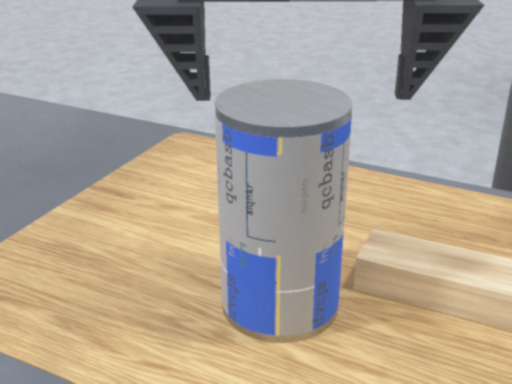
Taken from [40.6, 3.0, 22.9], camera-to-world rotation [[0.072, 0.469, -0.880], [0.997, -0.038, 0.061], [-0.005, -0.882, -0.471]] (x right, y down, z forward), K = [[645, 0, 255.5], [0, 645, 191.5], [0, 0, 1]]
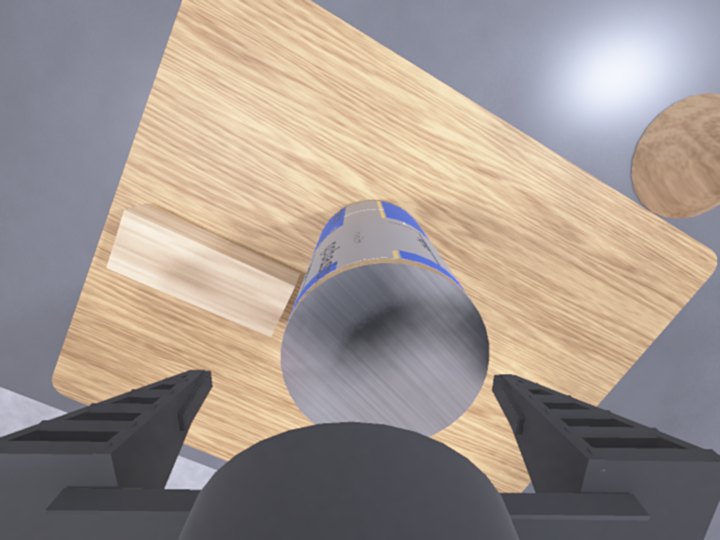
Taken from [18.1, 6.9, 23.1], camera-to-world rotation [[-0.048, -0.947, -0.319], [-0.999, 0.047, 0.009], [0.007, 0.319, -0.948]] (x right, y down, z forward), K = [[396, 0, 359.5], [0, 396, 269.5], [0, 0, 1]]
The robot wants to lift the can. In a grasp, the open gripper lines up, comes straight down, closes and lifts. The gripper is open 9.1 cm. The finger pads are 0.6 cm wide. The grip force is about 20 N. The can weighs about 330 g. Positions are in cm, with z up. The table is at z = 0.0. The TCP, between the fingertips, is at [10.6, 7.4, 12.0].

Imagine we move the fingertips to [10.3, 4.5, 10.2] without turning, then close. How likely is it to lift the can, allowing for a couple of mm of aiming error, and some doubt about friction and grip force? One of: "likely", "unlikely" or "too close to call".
unlikely

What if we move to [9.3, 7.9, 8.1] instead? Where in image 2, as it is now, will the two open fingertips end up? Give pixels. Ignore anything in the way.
[238, 350] and [449, 353]

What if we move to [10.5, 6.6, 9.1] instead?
[258, 336] and [487, 339]

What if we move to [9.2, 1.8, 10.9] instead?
[385, 386] and [635, 389]

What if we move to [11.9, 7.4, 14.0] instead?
[178, 378] and [519, 383]
